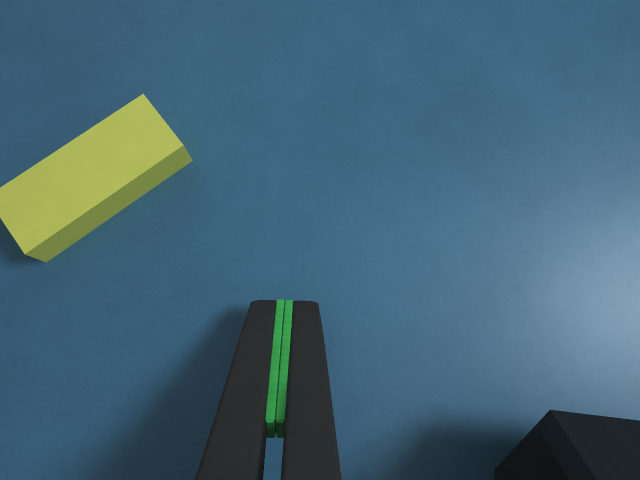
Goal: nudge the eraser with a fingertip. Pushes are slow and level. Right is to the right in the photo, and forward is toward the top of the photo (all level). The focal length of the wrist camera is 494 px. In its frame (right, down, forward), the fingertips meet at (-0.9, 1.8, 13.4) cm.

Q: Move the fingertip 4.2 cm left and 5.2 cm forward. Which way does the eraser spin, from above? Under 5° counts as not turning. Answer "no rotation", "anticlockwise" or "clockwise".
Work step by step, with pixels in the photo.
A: The push goes from (285, 307) to (145, 130).
In the photo, it goes mostly up.
The center of mass is at (95, 177).
The push's line passes right of the center of mass.
Pushing up, right of the center of mass, turns it counterclockwise.
Answer: anticlockwise

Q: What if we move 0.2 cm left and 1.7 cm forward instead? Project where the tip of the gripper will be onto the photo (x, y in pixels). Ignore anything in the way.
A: (277, 245)
